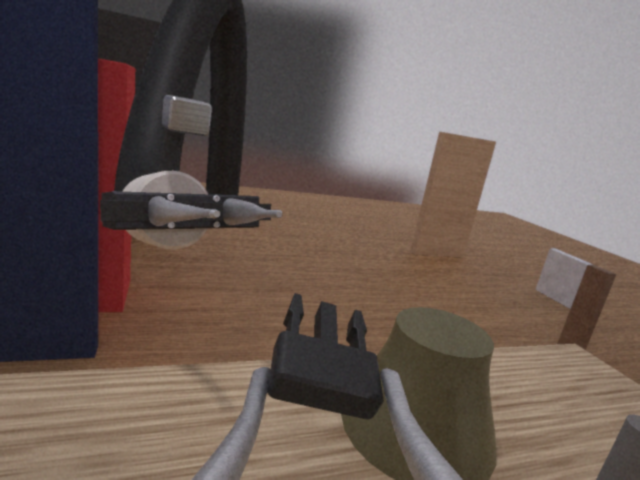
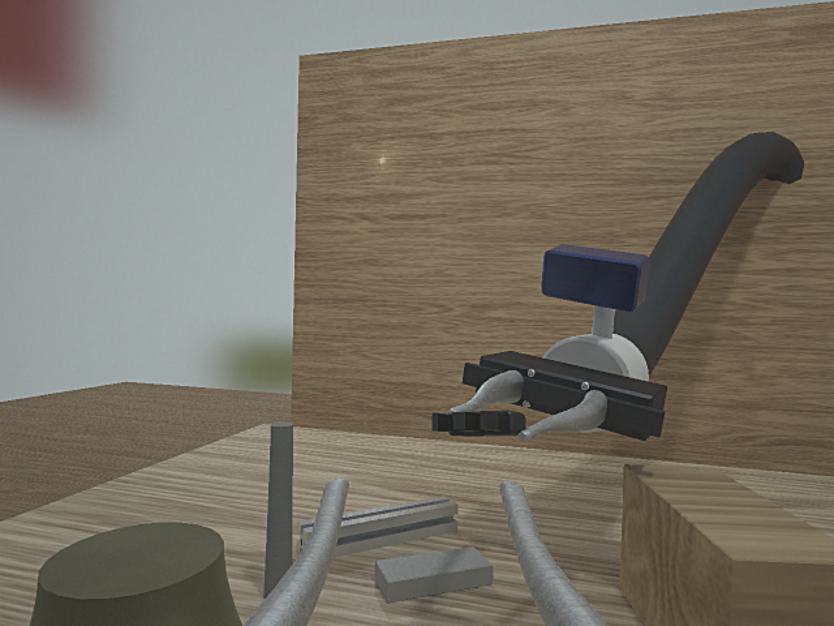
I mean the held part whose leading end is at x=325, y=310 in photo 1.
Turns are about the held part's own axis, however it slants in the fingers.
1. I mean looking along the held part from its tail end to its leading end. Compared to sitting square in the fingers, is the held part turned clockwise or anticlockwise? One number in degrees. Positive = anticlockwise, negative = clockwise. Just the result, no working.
-17

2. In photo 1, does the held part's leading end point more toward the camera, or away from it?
Away

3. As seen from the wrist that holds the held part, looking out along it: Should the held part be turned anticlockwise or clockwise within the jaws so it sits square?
Anticlockwise

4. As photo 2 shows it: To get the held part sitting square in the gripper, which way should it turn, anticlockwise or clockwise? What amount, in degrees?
17° clockwise
